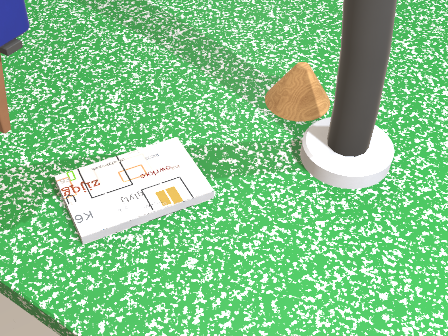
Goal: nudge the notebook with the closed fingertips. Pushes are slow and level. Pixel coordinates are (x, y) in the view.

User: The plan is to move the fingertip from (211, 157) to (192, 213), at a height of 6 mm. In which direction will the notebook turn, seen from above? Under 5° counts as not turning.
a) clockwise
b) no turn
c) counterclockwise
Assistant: a
